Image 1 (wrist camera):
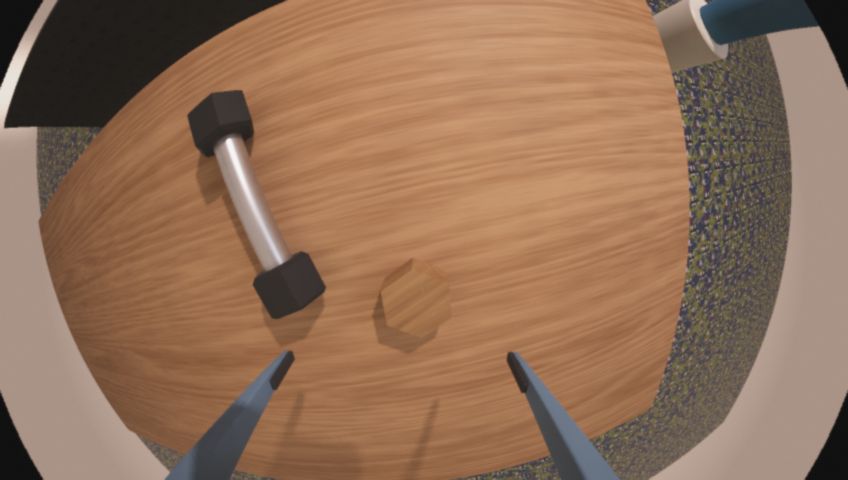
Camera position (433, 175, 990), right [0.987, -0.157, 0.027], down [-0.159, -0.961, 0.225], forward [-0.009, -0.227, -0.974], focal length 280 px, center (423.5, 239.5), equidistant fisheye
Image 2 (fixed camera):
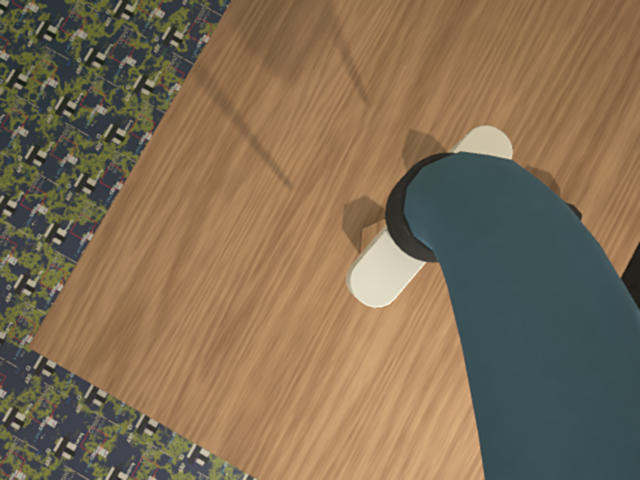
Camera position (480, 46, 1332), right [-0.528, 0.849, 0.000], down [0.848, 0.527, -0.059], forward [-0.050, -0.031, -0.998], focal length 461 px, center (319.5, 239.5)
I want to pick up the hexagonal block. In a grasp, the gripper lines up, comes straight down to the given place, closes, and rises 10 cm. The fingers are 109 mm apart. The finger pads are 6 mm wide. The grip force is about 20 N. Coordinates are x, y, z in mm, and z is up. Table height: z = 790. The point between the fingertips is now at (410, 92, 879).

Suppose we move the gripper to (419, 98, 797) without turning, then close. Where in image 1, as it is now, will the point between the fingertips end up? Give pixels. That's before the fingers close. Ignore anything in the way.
(413, 284)

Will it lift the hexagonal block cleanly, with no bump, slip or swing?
Yes.

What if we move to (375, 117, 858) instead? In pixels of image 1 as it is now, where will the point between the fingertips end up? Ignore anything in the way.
(328, 305)

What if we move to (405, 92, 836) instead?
(393, 320)

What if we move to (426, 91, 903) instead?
(432, 391)

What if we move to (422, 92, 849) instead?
(419, 327)

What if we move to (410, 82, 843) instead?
(404, 338)

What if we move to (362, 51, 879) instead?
(333, 417)

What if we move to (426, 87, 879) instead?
(432, 364)
